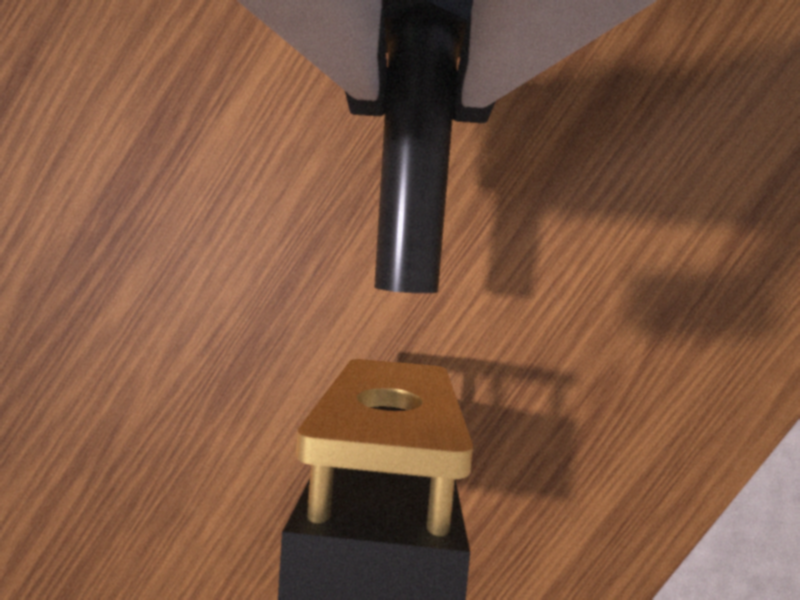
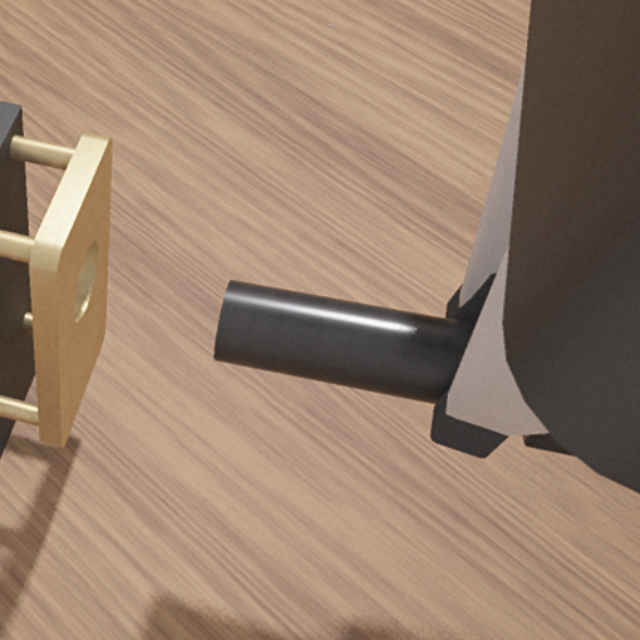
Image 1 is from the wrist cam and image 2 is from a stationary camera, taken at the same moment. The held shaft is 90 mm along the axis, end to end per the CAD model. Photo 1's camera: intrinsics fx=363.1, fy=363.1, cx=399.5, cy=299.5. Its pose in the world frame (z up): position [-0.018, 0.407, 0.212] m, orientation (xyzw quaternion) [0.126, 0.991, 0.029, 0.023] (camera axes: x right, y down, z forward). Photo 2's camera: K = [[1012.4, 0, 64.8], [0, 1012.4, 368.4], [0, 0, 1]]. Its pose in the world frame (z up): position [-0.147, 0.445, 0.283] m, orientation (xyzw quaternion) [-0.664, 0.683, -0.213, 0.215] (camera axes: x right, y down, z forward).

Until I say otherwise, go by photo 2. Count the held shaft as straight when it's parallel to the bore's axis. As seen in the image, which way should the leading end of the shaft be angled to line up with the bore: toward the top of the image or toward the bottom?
top
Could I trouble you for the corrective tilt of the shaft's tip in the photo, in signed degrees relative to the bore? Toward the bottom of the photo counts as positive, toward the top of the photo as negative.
-3°
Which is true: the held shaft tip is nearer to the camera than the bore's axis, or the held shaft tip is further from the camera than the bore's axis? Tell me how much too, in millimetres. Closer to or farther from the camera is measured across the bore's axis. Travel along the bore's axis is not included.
Nearer, 2 mm
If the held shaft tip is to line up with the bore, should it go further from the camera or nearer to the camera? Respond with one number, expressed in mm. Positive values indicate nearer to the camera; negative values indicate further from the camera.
-2
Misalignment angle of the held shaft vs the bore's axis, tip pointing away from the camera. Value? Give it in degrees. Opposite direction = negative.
3
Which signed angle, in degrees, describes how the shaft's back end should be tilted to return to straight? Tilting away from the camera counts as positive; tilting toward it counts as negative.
+3°
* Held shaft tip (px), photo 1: (406, 289)
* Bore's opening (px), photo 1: (389, 398)
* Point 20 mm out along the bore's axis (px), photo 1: (395, 327)
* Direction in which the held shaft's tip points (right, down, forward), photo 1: [-0.07, 0.99, 0.13]
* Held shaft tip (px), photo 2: (222, 320)
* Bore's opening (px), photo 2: (86, 281)
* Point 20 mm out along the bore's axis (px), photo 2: (175, 302)
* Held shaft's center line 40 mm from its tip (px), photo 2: (417, 357)
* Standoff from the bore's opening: 31 mm
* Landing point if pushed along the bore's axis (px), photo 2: (83, 286)
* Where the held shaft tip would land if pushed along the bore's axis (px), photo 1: (397, 399)
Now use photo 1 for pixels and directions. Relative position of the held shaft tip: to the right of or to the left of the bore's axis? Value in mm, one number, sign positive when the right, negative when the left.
2
